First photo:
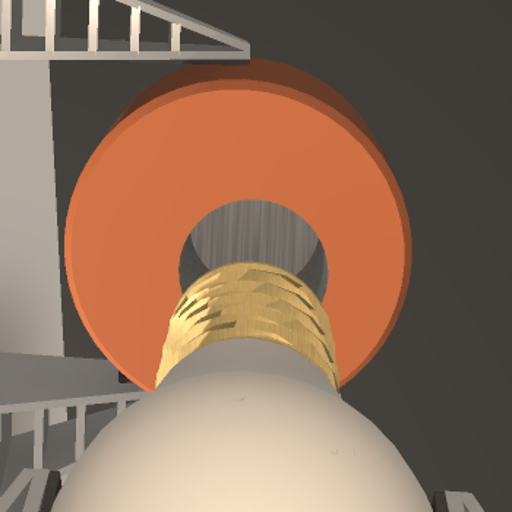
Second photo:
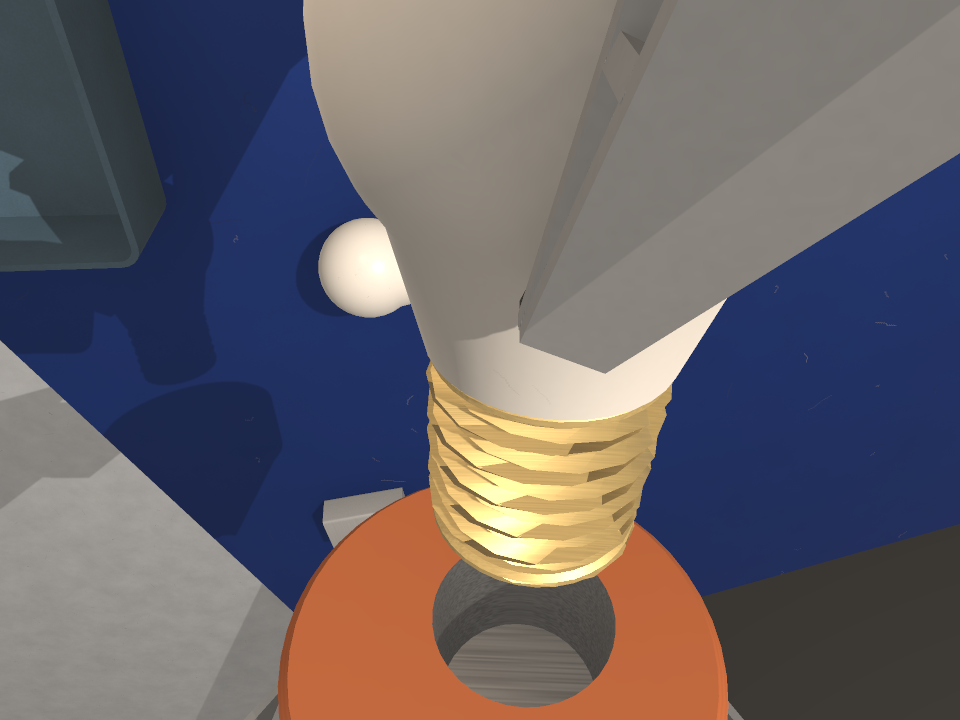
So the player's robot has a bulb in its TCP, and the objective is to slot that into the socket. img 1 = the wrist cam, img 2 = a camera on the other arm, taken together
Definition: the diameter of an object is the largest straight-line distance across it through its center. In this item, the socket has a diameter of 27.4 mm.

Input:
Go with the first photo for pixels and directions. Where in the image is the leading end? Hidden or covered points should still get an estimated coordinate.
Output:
(249, 335)
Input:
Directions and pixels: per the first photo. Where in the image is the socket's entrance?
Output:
(253, 272)
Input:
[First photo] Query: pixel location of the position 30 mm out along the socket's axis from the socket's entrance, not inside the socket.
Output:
(251, 348)
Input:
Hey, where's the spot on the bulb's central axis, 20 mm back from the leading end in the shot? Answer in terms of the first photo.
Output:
(247, 407)
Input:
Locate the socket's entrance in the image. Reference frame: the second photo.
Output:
(523, 613)
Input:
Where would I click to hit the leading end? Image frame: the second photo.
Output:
(531, 503)
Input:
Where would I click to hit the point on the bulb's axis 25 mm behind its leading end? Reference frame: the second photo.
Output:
(550, 342)
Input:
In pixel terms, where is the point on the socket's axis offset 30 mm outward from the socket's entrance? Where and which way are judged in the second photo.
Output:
(531, 475)
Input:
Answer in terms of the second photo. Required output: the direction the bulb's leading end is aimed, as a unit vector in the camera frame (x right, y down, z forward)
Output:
[-0.03, 0.80, 0.60]
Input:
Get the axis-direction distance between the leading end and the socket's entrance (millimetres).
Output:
25.2
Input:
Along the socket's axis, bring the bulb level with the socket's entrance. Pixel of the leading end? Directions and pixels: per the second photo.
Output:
(524, 615)
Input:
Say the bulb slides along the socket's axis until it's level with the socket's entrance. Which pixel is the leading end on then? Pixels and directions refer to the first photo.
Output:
(251, 273)
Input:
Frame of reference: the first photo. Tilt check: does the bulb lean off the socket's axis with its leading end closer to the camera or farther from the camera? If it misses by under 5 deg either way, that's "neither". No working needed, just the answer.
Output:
neither
